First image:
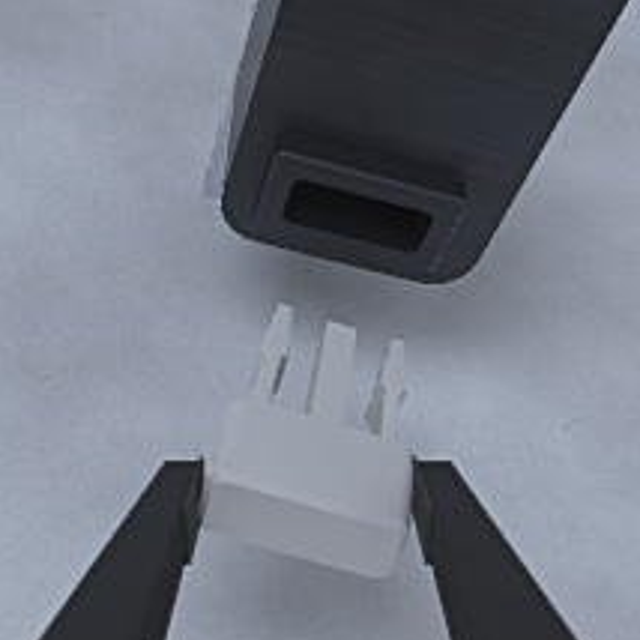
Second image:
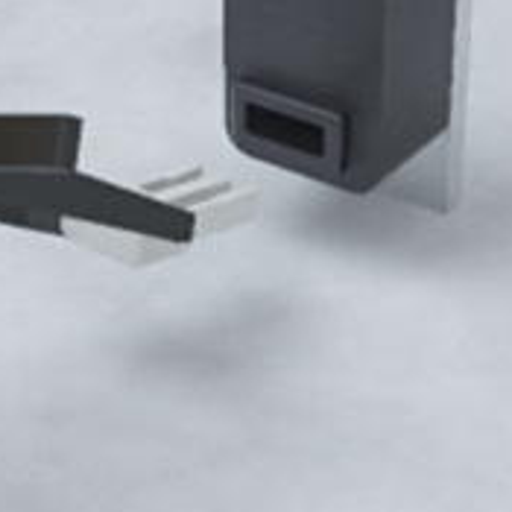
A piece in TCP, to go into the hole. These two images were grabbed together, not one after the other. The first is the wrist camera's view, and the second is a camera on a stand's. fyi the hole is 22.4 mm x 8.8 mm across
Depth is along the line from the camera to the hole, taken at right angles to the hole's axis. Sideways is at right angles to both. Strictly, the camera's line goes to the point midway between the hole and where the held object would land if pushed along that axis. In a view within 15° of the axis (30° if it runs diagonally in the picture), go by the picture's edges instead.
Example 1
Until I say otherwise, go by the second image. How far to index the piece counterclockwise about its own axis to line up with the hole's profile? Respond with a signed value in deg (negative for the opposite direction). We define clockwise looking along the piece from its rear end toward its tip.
-2.0
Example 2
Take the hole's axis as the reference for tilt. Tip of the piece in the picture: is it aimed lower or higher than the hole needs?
lower
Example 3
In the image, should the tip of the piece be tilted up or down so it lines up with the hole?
up
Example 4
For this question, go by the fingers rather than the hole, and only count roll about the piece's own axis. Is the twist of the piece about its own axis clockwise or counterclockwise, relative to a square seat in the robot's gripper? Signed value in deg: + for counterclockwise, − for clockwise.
-15.6
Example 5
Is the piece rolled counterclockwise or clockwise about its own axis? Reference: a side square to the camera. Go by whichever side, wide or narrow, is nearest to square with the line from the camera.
clockwise
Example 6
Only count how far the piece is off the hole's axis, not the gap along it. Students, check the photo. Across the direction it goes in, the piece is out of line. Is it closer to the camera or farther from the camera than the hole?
Farther
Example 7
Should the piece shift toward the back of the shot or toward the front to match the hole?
Toward the front
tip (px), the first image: [335, 343]
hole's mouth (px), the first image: [357, 217]
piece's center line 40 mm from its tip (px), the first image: [301, 530]
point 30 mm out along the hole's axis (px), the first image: [353, 367]
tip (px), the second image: [225, 191]
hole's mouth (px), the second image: [284, 129]
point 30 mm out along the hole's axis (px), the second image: [206, 189]
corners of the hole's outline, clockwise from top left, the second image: [243, 99], [325, 127], [324, 160], [244, 132]
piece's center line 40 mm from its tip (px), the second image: [99, 231]
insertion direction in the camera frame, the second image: [0.67, -0.52, 0.53]
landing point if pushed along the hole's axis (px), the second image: [280, 149]
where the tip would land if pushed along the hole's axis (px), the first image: [339, 241]
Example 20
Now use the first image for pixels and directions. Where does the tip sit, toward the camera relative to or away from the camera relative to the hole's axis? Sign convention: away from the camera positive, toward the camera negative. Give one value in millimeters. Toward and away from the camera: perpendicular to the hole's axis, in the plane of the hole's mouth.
5
